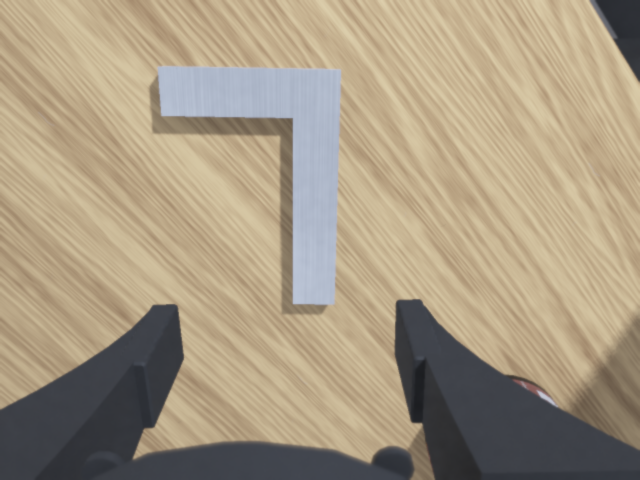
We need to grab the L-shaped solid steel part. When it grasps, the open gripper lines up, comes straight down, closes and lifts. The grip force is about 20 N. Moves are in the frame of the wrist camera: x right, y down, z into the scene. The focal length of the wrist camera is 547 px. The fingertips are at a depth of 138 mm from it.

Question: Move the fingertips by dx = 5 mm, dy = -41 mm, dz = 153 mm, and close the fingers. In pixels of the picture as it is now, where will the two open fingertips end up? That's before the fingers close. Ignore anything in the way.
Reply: (263, 206) and (364, 204)

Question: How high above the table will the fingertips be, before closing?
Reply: 3 mm

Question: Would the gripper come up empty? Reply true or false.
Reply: false

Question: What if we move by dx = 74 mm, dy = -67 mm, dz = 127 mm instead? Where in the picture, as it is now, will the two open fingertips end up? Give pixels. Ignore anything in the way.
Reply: (399, 151) and (511, 148)

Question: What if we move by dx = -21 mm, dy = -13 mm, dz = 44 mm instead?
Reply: (151, 270) and (312, 267)
